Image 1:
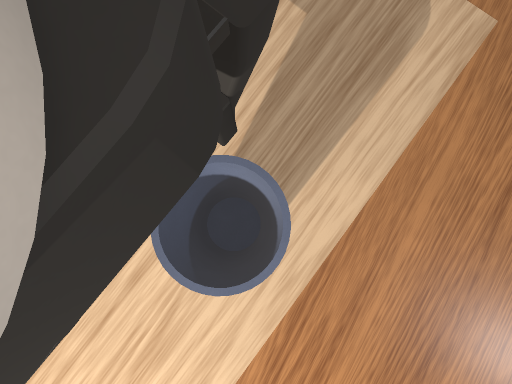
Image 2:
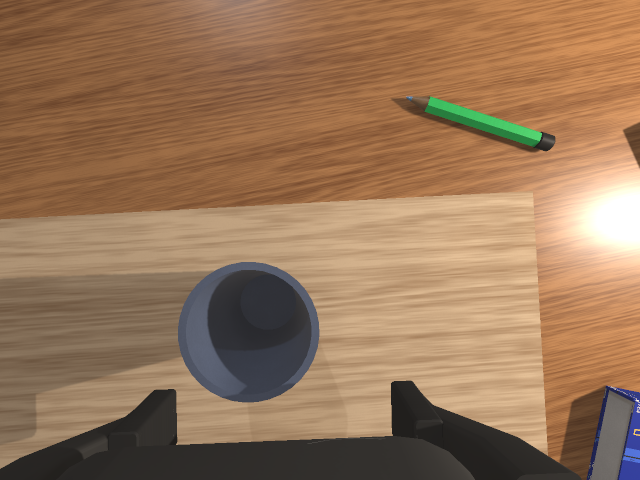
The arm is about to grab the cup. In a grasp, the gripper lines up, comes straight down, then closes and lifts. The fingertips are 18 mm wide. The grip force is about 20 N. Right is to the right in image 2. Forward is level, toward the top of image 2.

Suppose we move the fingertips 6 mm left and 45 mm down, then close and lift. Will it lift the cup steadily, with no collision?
No.

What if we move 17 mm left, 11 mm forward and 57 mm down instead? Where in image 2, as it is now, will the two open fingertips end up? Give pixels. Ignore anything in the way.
(183, 344) and (336, 339)

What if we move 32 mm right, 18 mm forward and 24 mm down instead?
(268, 348) and (447, 342)
